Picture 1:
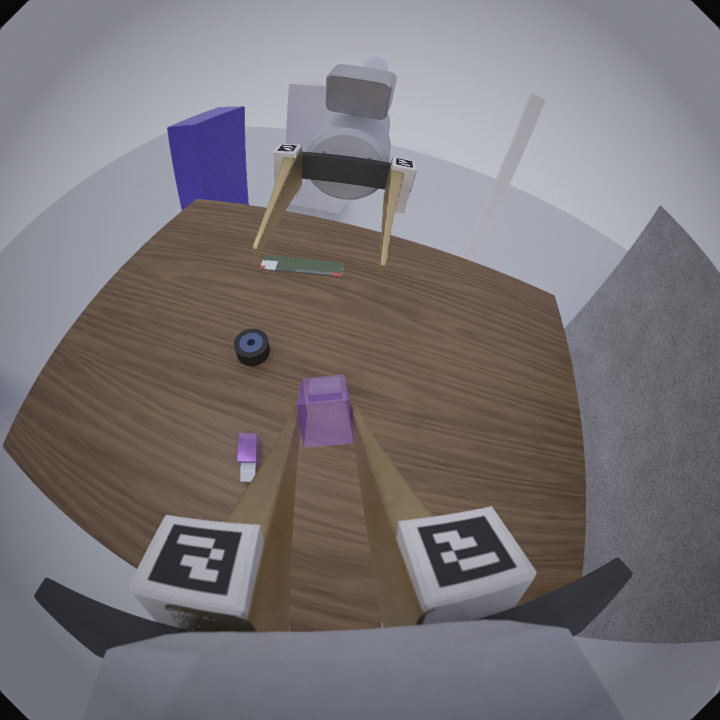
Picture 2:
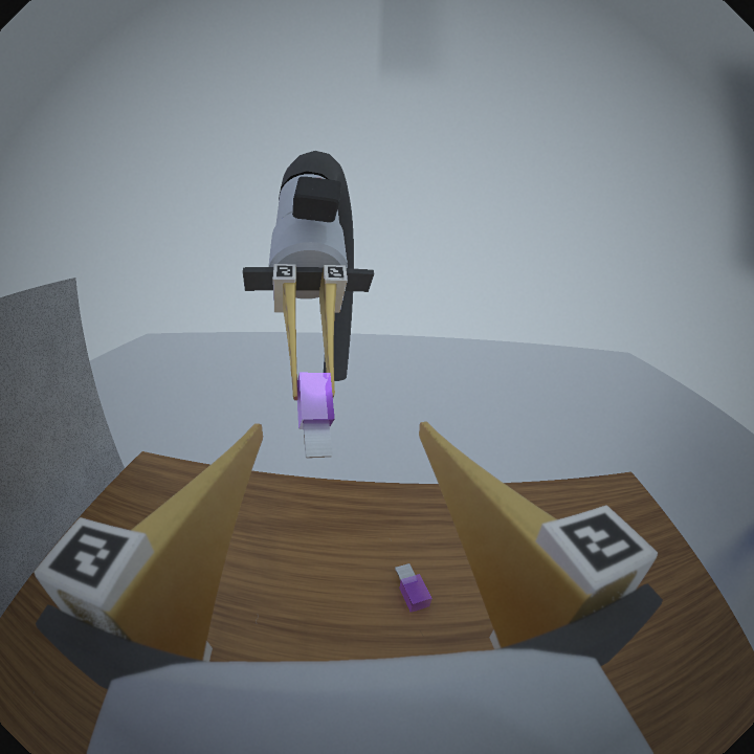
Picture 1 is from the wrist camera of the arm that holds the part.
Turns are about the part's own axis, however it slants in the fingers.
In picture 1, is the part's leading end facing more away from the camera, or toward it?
Away

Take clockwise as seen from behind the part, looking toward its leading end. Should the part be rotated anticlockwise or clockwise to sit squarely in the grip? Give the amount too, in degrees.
Clockwise, 5 deg

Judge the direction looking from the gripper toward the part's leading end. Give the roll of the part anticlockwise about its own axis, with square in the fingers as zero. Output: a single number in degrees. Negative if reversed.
5

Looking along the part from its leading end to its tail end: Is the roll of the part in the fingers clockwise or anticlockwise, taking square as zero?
Clockwise
